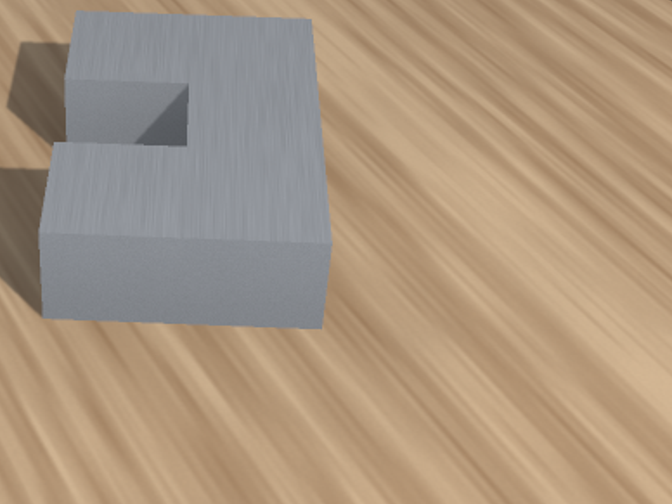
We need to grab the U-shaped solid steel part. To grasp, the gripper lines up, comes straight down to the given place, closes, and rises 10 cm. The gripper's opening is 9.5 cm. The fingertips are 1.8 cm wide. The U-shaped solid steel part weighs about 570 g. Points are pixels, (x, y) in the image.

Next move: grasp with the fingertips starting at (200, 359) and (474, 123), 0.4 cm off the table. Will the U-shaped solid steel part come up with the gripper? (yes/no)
no
